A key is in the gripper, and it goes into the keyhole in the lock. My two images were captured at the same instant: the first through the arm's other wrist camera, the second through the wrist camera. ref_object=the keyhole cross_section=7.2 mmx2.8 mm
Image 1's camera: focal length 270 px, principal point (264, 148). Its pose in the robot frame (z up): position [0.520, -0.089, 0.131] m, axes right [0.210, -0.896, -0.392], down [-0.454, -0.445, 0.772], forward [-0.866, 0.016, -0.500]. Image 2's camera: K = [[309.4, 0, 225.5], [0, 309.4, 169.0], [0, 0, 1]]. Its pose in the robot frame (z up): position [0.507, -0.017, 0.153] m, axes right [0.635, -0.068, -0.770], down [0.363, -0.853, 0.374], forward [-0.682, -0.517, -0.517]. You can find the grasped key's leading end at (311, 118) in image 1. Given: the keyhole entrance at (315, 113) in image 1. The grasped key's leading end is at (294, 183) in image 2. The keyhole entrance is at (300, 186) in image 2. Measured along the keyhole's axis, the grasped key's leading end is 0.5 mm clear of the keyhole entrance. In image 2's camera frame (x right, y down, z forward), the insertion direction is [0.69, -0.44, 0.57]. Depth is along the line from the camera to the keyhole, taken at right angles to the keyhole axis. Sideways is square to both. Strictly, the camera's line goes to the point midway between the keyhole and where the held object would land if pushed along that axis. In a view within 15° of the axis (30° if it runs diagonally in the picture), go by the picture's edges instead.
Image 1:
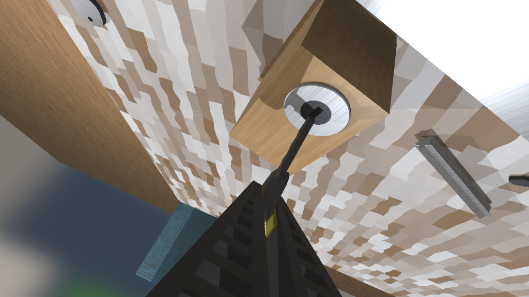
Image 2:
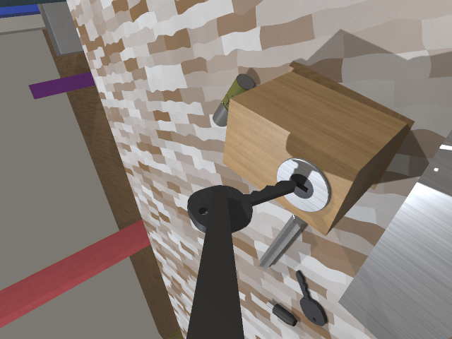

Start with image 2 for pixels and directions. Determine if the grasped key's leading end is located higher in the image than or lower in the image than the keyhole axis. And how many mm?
higher, 2.7 mm

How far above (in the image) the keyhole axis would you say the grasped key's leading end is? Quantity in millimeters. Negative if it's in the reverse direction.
2.7

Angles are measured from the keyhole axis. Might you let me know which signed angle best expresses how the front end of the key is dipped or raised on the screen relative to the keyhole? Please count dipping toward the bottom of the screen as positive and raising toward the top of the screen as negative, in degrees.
+16.6°

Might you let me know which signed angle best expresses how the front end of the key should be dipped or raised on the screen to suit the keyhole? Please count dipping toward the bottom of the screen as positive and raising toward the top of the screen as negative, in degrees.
-16.6°

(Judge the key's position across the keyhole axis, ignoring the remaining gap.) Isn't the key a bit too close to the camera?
No

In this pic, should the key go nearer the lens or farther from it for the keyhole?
Nearer

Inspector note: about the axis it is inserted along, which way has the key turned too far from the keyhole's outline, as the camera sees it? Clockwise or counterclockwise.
counterclockwise

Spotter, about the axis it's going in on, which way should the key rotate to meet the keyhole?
Clockwise

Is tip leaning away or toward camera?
toward
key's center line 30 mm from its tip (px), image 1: (277, 177)
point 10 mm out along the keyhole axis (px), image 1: (309, 129)
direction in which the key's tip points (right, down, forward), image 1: [0.49, -0.80, 0.34]
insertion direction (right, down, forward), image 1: [0.34, -0.73, 0.59]
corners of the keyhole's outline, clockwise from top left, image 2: (295, 179), (308, 188), (306, 192), (293, 184)
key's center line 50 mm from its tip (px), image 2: (196, 216)
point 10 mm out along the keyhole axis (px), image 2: (288, 196)
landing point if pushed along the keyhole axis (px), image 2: (295, 183)
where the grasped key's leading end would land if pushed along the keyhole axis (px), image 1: (311, 117)
